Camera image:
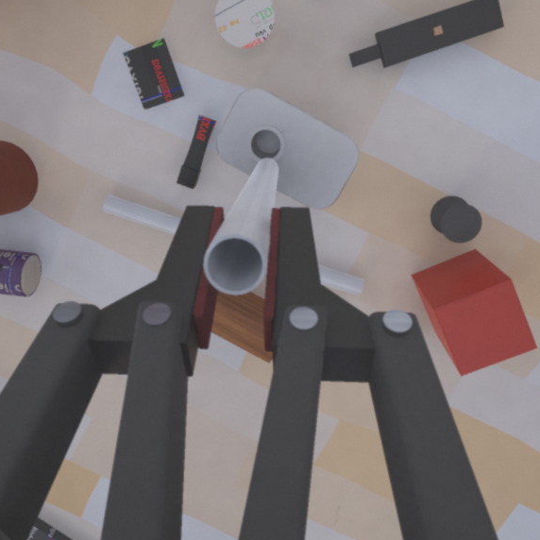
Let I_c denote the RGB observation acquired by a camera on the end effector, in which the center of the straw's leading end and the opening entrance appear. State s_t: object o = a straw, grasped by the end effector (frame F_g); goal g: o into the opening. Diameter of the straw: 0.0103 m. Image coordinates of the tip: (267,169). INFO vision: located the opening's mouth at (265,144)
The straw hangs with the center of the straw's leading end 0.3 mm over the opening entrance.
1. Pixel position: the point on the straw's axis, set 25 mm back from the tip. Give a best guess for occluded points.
(265,175)
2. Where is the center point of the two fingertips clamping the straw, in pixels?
(248,223)
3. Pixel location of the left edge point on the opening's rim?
(250,144)
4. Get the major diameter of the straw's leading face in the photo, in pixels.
23 px
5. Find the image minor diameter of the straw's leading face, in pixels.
22 px
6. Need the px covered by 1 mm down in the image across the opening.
2.2
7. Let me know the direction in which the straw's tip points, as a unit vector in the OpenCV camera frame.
[0.03, -0.21, 0.98]
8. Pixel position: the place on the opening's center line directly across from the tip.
(265,144)
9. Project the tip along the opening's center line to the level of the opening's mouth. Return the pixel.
(267,169)
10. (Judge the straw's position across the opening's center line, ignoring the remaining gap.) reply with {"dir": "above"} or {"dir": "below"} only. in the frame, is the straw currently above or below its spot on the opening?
{"dir": "below"}
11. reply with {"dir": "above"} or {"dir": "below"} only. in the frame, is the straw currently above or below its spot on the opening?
{"dir": "below"}
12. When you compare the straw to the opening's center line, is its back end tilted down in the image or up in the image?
up
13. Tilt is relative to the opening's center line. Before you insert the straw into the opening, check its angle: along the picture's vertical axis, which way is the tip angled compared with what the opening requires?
Down
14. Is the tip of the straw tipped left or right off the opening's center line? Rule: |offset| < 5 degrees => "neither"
neither
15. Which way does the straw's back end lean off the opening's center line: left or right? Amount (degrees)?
right, 1 degree
